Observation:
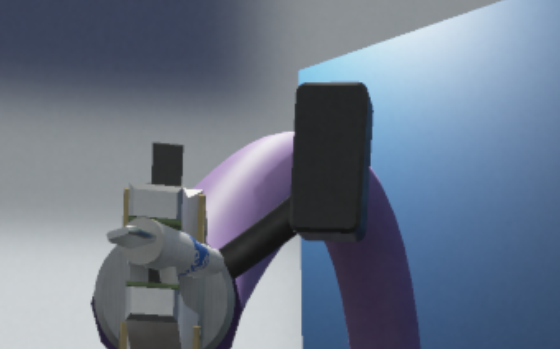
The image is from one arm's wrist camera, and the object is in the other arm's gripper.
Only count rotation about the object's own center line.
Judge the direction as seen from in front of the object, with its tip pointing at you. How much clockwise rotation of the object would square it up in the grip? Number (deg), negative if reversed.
15.8

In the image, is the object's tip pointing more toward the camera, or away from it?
Toward
